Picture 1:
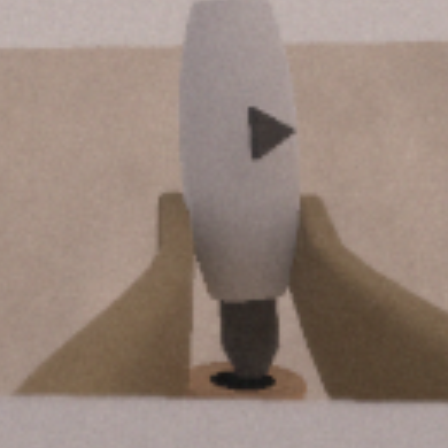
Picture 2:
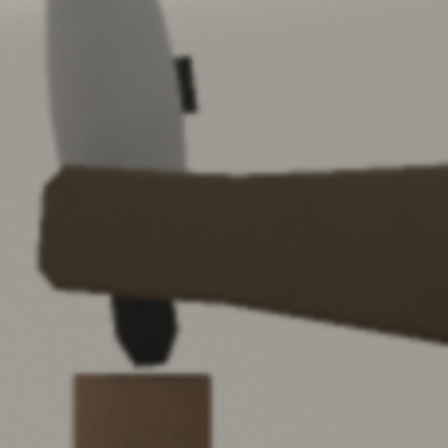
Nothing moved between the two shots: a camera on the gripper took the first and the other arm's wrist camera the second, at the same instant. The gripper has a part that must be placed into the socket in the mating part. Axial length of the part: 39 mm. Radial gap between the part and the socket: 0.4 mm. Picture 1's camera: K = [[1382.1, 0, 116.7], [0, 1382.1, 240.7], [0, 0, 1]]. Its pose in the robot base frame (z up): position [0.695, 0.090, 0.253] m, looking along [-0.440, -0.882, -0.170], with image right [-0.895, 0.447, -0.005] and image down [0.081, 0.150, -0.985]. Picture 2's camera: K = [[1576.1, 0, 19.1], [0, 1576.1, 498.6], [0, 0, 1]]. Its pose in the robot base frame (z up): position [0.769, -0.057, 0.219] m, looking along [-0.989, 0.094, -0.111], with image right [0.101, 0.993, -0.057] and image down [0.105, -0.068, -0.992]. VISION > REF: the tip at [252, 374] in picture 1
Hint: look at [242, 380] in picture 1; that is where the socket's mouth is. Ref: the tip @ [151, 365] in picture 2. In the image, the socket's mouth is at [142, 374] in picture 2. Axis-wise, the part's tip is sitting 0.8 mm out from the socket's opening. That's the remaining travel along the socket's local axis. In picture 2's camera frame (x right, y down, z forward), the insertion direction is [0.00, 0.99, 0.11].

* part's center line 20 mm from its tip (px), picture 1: [241, 185]
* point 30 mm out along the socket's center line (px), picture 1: [253, 97]
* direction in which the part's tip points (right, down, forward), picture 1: [0.07, 0.99, 0.09]
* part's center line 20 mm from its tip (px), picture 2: [122, 155]
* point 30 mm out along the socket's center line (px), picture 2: [145, 53]
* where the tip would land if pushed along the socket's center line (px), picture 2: [151, 374]
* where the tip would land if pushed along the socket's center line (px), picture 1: [252, 382]
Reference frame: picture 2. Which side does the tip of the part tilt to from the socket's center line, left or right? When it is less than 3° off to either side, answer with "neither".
right
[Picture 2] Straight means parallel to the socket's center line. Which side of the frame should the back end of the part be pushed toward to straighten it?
Right
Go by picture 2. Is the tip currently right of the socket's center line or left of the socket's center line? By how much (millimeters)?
right, 1 mm
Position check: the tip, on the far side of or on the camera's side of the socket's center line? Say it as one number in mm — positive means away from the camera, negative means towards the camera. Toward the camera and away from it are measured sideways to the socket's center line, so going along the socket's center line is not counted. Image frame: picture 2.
1
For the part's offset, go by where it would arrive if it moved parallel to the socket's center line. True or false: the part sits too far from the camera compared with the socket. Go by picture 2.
True
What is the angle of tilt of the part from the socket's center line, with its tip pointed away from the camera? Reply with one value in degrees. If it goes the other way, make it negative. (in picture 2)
2
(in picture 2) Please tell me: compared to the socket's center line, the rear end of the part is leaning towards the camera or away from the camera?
towards
